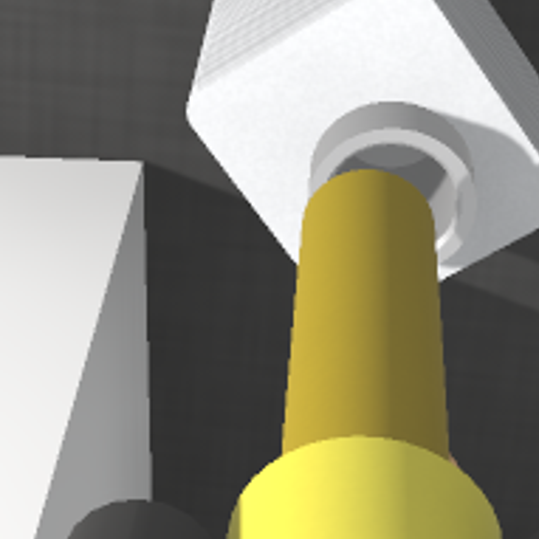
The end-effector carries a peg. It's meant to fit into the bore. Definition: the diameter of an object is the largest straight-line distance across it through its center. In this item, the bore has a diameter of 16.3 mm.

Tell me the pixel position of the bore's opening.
(392, 203)
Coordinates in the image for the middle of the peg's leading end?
(368, 223)
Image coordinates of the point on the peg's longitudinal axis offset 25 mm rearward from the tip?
(366, 345)
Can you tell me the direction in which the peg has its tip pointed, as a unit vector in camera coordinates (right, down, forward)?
[0.07, -0.39, 0.92]
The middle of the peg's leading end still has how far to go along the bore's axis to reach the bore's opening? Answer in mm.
14.5 mm
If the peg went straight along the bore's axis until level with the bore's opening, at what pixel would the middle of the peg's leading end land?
(368, 165)
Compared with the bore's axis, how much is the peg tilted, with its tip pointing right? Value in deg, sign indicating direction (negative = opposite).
0
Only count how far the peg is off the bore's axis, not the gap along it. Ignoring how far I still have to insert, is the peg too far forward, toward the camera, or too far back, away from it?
It's too far forward.
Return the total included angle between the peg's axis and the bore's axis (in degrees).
0
